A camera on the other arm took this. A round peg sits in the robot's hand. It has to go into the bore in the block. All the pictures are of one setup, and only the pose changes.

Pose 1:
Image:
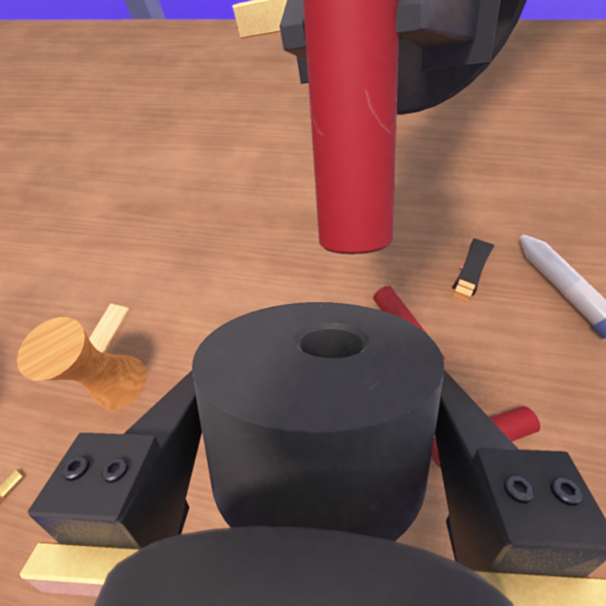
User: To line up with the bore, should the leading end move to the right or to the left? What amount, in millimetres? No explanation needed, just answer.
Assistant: 5.8 mm left

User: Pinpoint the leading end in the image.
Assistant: (355, 243)

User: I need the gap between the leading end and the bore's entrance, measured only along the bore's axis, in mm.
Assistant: 27.7

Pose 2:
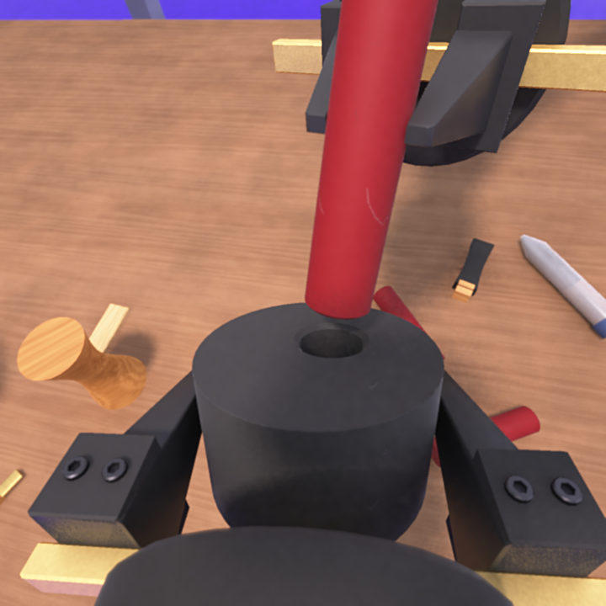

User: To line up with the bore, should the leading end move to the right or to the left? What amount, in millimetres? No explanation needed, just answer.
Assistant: 1.4 mm left

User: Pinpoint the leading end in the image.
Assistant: (337, 305)

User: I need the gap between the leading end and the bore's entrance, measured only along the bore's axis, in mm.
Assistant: 10.7

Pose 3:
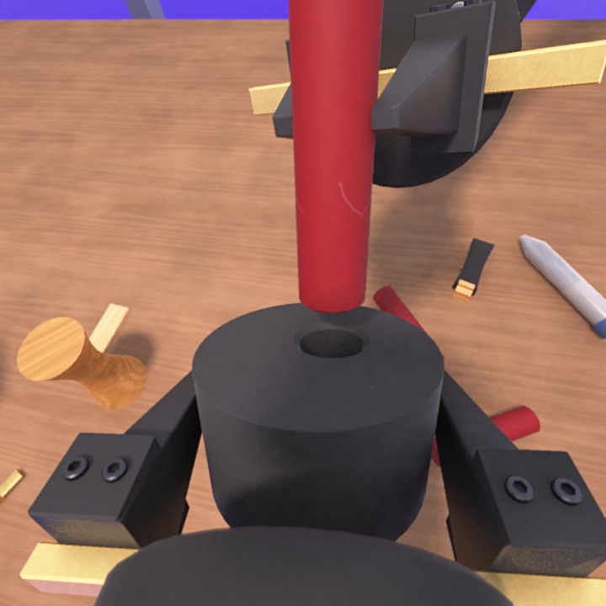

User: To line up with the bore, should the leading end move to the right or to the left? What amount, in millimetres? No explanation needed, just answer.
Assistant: 0.0 mm

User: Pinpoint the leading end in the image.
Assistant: (331, 299)

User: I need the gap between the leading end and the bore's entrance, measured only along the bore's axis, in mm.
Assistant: 12.0

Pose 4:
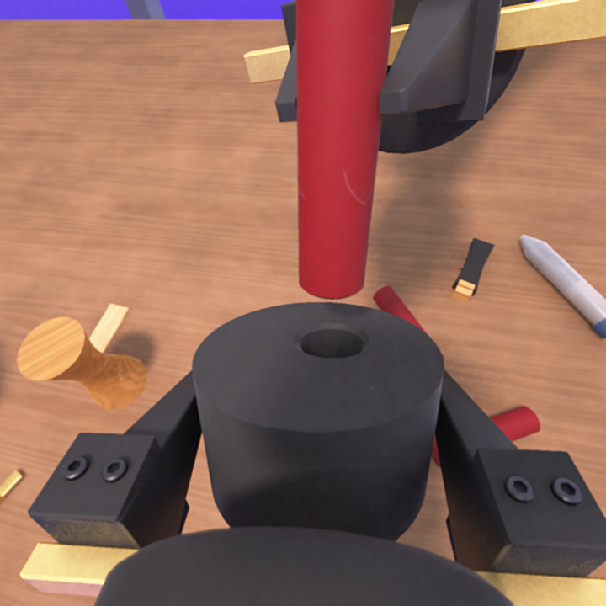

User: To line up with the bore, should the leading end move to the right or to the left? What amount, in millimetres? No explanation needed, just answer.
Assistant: 0.2 mm right

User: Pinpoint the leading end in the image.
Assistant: (331, 284)

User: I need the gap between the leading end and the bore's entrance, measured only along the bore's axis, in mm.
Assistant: 15.4

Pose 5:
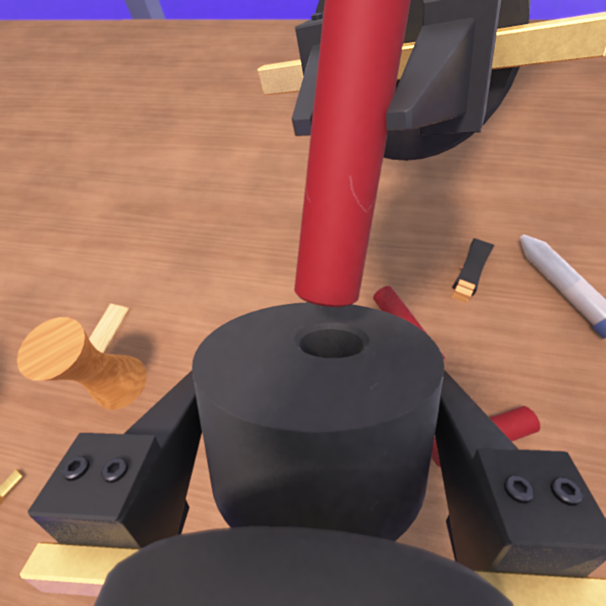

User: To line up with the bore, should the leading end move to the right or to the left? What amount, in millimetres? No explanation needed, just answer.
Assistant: 1.6 mm right

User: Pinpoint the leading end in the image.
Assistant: (325, 296)

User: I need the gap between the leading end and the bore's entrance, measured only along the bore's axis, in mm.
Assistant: 12.1

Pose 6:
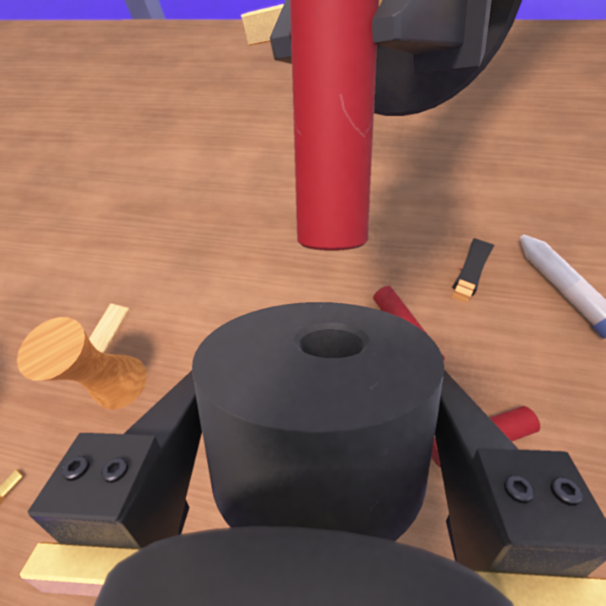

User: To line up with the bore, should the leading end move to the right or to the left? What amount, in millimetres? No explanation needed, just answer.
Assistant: 0.0 mm

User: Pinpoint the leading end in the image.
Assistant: (332, 243)

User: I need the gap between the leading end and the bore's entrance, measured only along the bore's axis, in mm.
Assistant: 27.3

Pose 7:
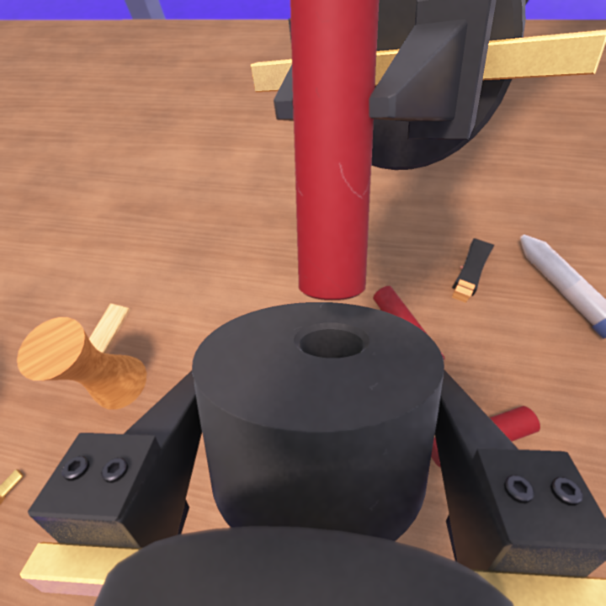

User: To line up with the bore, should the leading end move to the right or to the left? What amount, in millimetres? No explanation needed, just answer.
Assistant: 0.0 mm

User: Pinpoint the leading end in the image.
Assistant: (331, 289)

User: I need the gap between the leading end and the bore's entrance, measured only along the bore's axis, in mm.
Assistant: 14.7

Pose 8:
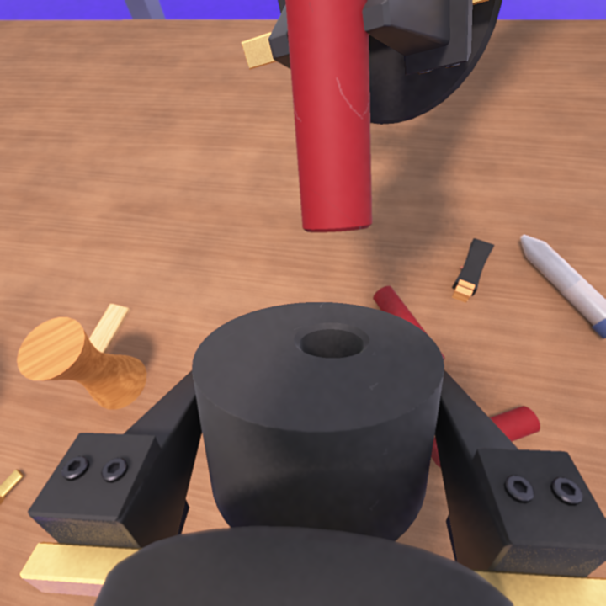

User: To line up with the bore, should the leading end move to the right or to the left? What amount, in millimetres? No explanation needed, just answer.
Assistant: 1.2 mm left

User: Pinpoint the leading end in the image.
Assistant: (337, 229)

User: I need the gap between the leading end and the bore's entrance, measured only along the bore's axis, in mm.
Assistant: 30.4
